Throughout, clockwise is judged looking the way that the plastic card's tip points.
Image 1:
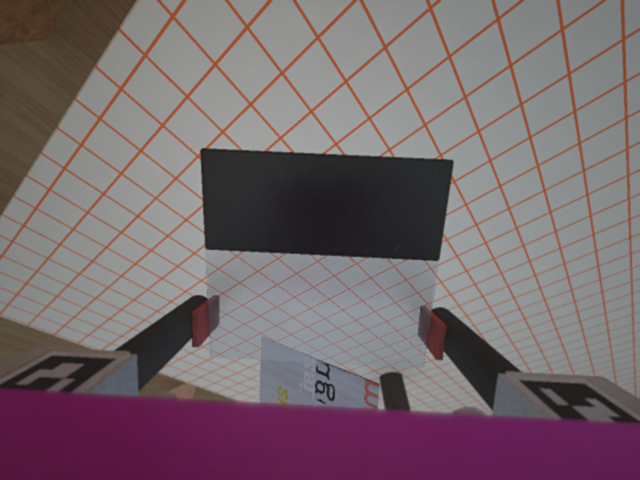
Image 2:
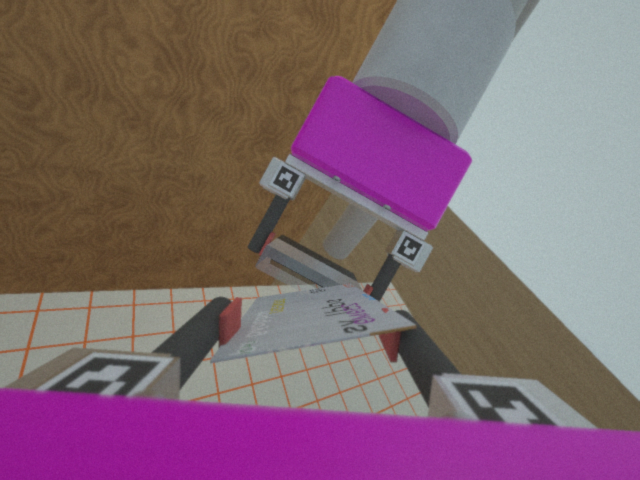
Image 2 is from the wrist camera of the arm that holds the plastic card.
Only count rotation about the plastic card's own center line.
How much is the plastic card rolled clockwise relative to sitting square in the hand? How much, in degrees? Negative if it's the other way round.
-12

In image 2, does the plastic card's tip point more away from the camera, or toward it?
Away

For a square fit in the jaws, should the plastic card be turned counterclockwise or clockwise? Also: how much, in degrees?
12° clockwise
